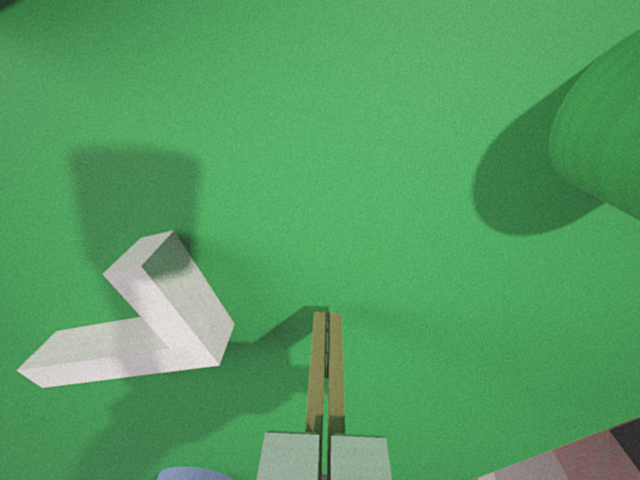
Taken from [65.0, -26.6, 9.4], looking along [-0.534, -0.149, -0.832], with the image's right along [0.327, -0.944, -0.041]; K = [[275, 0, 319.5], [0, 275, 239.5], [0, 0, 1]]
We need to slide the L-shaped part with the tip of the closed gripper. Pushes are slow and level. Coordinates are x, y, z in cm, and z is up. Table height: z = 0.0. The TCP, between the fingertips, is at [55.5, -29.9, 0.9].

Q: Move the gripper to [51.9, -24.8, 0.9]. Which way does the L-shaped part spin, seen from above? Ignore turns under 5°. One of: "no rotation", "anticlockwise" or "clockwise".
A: clockwise
